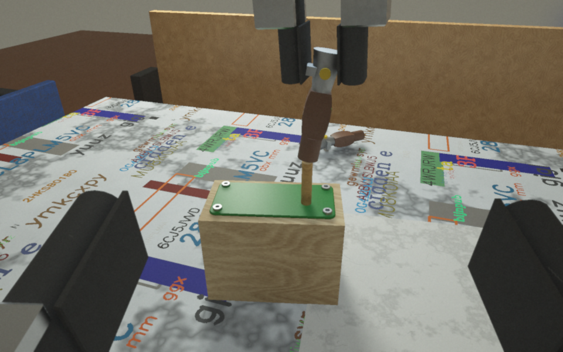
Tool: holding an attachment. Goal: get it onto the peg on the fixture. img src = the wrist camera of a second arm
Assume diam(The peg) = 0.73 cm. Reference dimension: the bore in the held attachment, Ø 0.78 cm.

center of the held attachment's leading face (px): (307, 158)
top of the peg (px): (307, 161)
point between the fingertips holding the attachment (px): (323, 79)
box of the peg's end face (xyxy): [301, 159, 312, 164]
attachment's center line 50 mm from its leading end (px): (322, 83)
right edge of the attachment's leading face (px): (317, 160)
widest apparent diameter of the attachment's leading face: 21 px
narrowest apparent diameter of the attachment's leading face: 8 px
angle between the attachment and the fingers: 13°
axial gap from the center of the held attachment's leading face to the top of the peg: 2.5 mm
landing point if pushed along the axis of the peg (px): (307, 161)
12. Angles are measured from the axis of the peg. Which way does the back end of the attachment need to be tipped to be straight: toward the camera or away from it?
The back end needs to be tipped toward the camera.
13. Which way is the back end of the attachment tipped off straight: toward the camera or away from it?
The back end is tipped away from the camera.
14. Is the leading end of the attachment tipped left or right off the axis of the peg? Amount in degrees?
left, 9°
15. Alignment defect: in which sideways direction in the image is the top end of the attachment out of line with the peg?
Right
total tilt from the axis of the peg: 10°
